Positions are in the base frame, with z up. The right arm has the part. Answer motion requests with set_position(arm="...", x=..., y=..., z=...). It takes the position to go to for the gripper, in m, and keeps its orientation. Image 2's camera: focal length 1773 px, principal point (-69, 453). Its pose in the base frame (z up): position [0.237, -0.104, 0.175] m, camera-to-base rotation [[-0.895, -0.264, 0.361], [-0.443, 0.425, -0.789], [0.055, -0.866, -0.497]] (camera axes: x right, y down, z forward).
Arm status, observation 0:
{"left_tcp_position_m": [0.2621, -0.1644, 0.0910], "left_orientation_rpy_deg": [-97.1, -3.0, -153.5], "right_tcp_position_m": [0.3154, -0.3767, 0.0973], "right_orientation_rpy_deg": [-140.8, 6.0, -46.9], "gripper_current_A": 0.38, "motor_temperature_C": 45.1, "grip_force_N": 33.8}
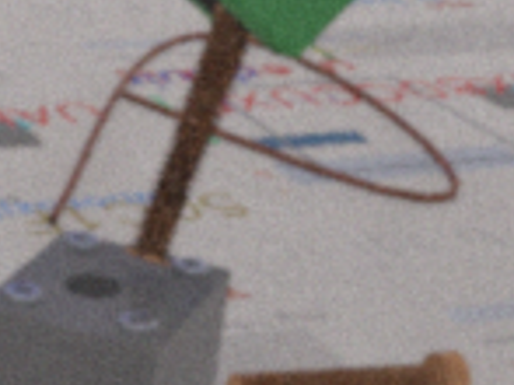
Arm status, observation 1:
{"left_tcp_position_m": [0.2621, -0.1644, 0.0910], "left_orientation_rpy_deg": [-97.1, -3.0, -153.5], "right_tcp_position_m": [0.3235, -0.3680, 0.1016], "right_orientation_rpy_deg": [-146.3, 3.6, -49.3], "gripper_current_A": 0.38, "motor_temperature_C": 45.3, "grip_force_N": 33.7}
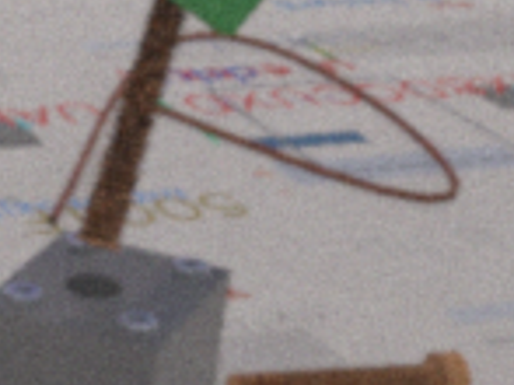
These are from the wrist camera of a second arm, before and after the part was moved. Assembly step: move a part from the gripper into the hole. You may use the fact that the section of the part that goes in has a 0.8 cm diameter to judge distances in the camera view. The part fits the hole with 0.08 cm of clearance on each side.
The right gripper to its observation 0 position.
set_position(arm="right", x=0.3154, y=-0.3767, z=0.0973)
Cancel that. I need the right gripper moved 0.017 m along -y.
set_position(arm="right", x=0.3235, y=-0.3850, z=0.1016)
